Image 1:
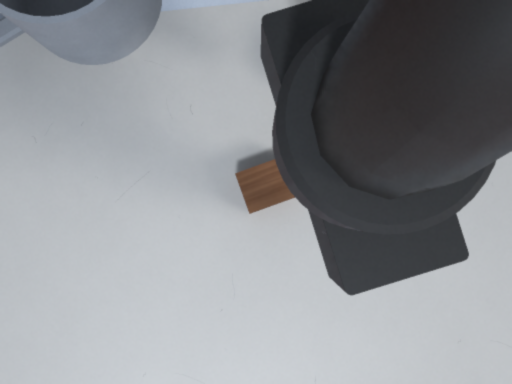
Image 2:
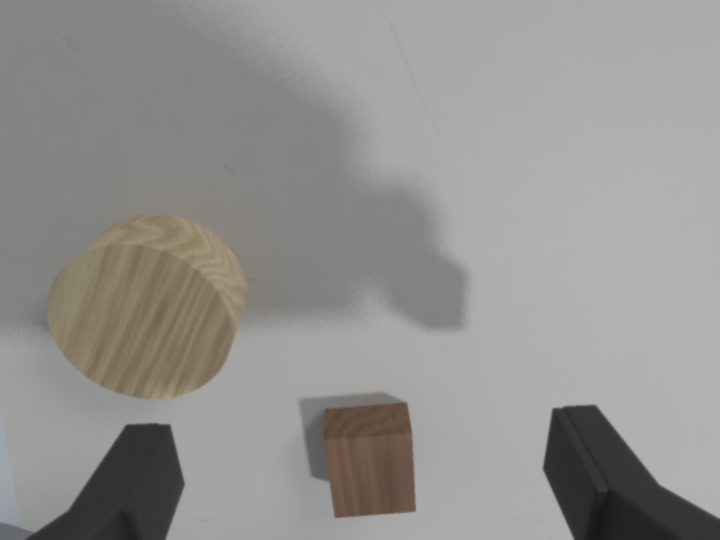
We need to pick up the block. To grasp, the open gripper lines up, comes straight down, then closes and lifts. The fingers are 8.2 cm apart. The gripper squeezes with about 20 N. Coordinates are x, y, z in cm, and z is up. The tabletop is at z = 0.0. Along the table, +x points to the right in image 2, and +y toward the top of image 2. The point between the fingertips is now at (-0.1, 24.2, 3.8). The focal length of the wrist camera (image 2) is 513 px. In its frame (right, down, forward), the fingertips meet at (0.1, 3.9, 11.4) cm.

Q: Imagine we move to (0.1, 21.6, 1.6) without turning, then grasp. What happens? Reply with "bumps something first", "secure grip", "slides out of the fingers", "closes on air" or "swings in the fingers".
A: closes on air

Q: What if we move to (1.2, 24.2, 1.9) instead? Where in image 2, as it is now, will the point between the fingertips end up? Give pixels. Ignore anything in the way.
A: (413, 390)
